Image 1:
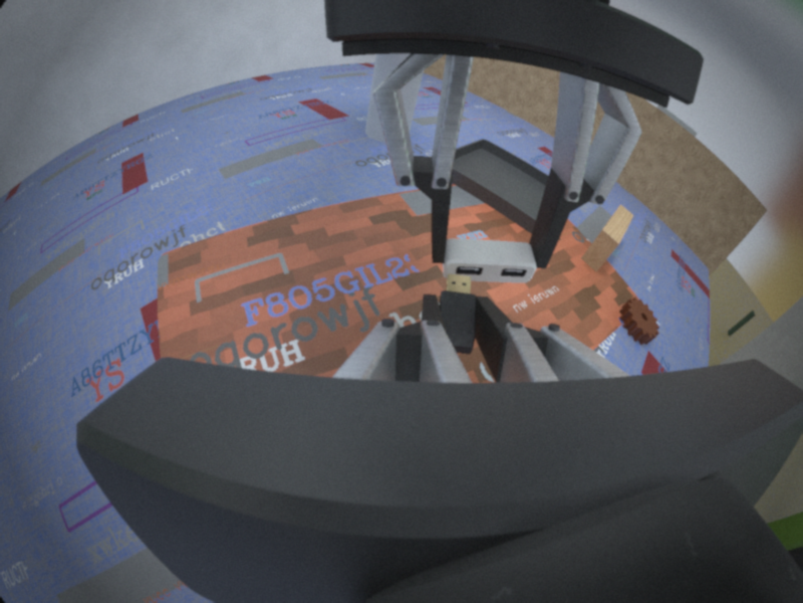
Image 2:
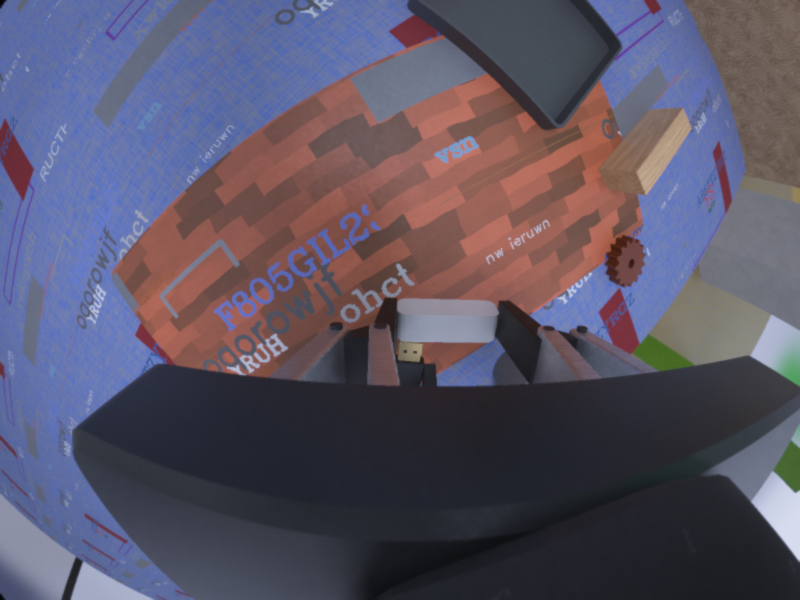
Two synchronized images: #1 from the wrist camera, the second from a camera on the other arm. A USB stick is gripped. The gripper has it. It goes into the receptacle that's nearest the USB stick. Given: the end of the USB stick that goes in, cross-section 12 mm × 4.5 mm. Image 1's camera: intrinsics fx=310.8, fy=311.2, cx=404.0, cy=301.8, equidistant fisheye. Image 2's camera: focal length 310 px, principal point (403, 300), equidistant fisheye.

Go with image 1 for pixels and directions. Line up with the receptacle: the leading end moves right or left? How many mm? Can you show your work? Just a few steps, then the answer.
Leading end at (458, 277), receptacle at (469, 270)
Gap along the axis ≈ 3.8 mm
Pushed straight in, it lands at (458, 271)
Its miss has a component of 11.0 px left
Scale that way ≈ 1.9 px/mm
Offset = 11.0 / 1.9 = 5.8 mm
Final answer: right, 5.8 mm
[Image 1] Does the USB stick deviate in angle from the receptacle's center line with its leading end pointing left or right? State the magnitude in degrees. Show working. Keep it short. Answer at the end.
Leading end at (458, 277)
30 mm back along its center line: (455, 328)
If it were straight, that would be at (461, 329)
The difference has a component of 5.7 px left
At about 2.14 px/mm, that's 5.7 / 2.14 = 2.7 mm
Its back end leans asin(2.7 / 30) = 5° that way, so its leading end points right
Final answer: right, 5 deg
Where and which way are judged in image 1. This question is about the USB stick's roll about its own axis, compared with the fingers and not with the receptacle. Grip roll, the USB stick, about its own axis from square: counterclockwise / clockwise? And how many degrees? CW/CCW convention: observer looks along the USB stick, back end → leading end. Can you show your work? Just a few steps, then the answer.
Across its leading end, its midline runs from (447, 275) to (470, 278)
Square in the fingers, that would run from (447, 275) to (470, 278)
So it's rolled about 0°
Final answer: 0 deg
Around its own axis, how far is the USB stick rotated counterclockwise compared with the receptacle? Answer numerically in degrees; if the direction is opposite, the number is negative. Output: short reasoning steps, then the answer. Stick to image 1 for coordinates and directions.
Across its leading end, its midline runs from (447, 275) to (470, 278)
Matched to the receptacle, that would run from (447, 276) to (470, 278)
So it's rolled about 1° clockwise
Final answer: -1
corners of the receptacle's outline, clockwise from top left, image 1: (458, 267), (481, 268), (480, 274), (456, 273)
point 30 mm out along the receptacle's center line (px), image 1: (473, 321)
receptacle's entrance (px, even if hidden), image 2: (422, 335)
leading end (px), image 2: (411, 340)
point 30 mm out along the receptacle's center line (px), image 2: (419, 379)
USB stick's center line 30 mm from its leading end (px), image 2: (404, 384)
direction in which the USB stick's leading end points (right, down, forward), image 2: [0.12, -0.90, -0.41]
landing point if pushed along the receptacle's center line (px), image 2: (411, 334)
